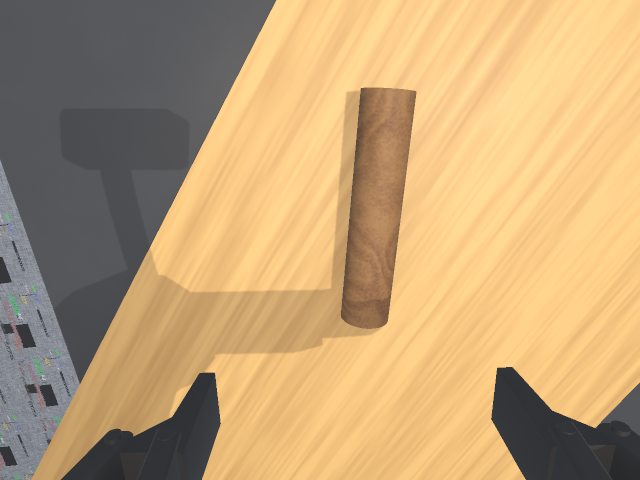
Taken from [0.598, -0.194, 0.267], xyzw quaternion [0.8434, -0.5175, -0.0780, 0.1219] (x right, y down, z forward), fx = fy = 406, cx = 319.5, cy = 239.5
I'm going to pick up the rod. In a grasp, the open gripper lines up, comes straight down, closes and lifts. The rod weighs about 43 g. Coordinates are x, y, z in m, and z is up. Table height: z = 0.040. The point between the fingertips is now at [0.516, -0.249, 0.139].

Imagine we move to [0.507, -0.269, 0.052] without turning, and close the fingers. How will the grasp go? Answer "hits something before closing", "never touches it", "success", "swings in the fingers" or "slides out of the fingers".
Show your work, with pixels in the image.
Open fingertips: [279, 327] and [453, 323]
Their height above the table: 0.012 m
Way in: clear.
The fingers overlap it by 0.015 m from their tips.
Width at the pads: 0.027 m
Once gripped, the pads press on it head-on.
Weight: about 43 g
Center of mass: [375, 212], 0.061 m horizontally from the middle of where it's gripped
The pads can hold that.
Answer: success
